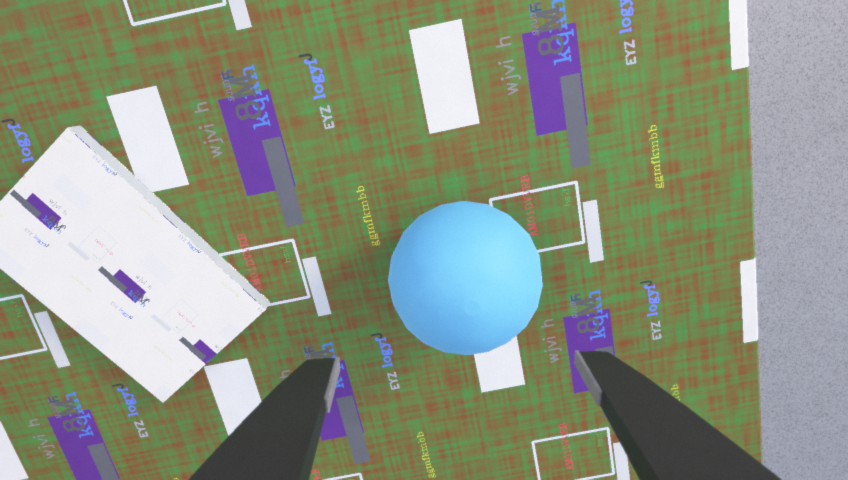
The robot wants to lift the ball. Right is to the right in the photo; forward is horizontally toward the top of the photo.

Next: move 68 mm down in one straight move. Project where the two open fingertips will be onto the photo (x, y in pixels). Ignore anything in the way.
[362, 277] and [527, 273]

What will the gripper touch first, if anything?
Nothing

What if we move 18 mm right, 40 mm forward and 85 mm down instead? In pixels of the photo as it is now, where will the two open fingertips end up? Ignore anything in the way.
[406, 171] and [568, 167]

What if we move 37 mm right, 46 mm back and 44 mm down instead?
[456, 412] and [628, 407]

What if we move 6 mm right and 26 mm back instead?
[362, 443] and [585, 437]

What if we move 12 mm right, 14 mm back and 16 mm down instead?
[387, 375] and [595, 370]

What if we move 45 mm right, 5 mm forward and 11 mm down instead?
[496, 328] and [717, 323]

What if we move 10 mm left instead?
[304, 363] and [539, 357]

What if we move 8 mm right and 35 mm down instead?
[375, 312] and [568, 307]

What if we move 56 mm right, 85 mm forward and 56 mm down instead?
[518, 52] and [714, 47]
